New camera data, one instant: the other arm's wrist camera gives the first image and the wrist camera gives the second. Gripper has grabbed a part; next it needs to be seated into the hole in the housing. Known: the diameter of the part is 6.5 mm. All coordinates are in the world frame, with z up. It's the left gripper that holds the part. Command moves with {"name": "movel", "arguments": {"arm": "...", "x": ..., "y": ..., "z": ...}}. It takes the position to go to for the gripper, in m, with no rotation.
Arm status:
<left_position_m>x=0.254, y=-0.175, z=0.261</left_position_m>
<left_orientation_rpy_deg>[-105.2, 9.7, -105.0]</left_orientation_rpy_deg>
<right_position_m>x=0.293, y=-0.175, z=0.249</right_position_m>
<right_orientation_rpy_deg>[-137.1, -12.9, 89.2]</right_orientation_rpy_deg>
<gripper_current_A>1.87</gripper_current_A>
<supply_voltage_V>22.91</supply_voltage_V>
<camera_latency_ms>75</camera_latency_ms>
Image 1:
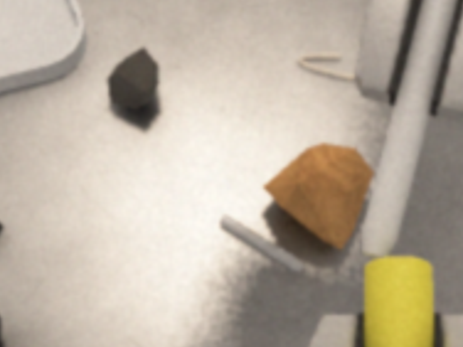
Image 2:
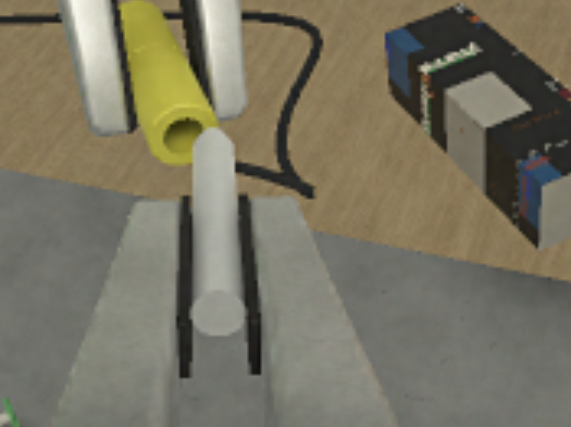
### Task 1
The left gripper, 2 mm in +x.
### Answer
{"name": "movel", "arguments": {"arm": "left", "x": 0.256, "y": -0.175, "z": 0.261}}

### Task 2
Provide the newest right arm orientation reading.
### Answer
[-137.1, -12.9, 89.2]
